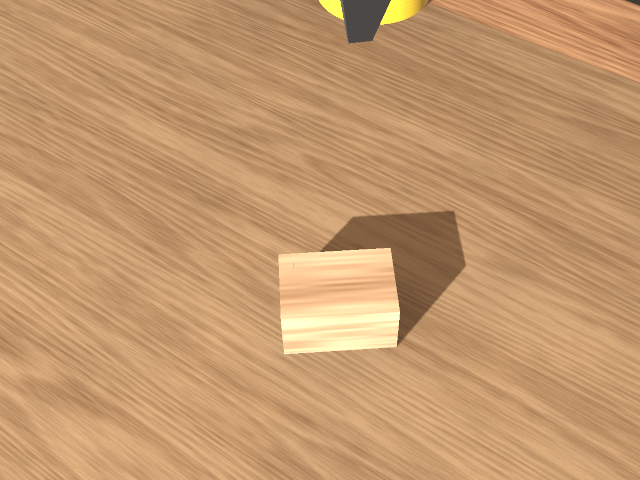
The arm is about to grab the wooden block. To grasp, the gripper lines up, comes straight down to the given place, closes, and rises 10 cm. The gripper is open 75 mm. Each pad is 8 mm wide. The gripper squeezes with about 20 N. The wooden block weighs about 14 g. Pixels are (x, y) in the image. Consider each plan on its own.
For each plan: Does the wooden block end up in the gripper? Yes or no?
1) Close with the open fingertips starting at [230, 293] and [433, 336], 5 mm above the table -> Yes
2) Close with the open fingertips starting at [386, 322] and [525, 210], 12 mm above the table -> No
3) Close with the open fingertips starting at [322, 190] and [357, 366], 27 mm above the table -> No
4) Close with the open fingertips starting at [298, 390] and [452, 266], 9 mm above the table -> No
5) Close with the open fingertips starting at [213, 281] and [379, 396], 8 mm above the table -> No
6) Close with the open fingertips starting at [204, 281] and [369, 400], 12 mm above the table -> No
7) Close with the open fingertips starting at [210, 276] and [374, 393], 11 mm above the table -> No
